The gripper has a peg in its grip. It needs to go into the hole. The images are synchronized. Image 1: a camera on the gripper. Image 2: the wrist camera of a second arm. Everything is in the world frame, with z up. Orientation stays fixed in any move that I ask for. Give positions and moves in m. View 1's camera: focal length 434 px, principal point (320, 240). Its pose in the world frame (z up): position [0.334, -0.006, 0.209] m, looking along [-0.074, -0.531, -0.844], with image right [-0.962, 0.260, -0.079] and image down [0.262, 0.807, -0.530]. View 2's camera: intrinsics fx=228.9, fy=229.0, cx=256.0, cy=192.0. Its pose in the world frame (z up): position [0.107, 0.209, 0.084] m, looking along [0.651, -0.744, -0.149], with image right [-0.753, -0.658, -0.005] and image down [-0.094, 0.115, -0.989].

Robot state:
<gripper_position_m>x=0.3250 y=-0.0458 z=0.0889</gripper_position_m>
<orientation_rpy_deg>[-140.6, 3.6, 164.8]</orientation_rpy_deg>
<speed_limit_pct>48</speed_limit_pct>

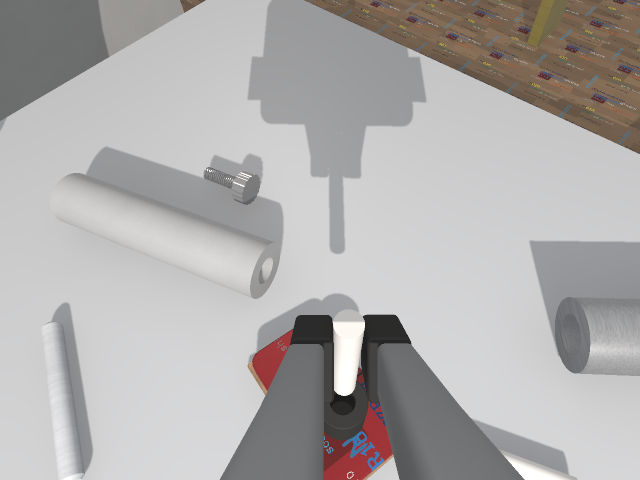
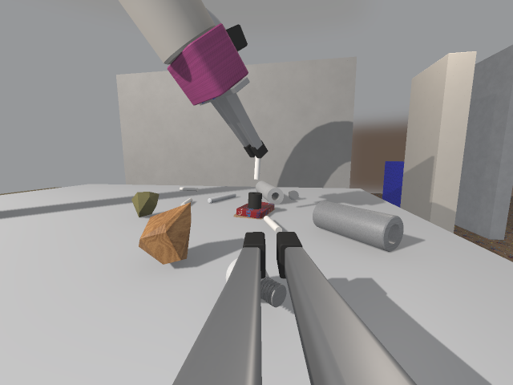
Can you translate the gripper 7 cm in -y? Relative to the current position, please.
x=0.0000 y=-0.0700 z=0.0000
